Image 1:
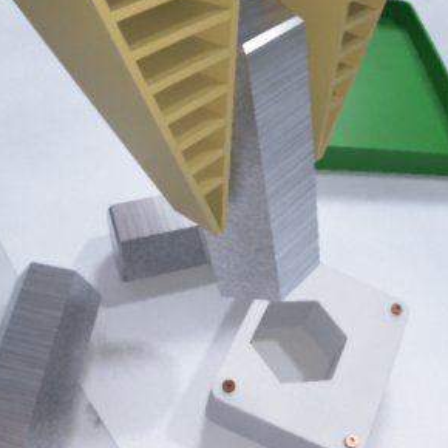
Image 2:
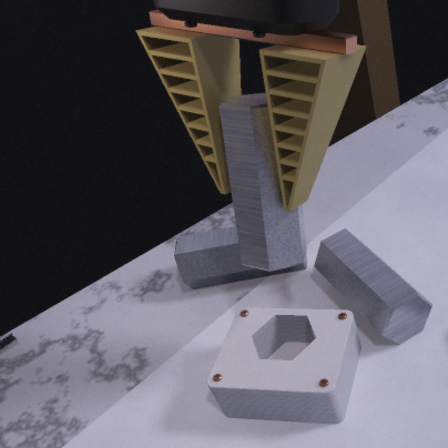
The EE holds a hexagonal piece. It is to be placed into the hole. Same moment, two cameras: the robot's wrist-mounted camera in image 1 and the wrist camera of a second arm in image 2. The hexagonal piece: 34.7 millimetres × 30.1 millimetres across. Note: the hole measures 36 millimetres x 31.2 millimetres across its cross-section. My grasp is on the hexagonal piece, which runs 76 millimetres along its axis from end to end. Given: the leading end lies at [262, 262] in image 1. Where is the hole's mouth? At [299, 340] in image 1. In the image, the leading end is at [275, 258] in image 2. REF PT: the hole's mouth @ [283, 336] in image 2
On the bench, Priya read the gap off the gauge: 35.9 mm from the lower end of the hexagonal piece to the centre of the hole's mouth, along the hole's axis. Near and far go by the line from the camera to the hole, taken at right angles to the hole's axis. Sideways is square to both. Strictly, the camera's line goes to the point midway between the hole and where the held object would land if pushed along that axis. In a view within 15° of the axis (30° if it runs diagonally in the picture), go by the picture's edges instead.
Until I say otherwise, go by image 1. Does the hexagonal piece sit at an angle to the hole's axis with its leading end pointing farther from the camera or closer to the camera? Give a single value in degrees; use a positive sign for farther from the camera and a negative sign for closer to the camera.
-4

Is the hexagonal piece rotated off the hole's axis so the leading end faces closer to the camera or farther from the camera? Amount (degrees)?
closer, 4°

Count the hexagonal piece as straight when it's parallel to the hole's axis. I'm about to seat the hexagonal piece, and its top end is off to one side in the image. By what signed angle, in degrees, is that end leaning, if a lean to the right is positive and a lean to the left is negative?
-19°

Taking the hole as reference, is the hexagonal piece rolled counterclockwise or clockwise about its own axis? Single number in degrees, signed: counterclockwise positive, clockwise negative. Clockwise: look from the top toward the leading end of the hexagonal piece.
-19

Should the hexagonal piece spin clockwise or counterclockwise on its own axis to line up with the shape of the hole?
counterclockwise

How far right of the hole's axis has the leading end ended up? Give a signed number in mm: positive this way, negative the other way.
-21.0
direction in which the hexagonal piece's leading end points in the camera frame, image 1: [0.11, 0.65, 0.75]
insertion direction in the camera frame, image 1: [-0.17, 0.50, 0.85]
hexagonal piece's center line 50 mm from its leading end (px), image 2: [263, 158]
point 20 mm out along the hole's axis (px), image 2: [273, 310]
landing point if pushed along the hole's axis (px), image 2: [292, 307]
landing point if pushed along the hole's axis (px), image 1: [244, 316]

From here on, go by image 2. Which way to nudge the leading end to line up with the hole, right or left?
left

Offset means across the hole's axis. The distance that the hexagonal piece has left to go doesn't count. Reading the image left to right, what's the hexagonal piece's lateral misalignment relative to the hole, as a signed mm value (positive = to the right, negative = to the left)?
+9.7 mm
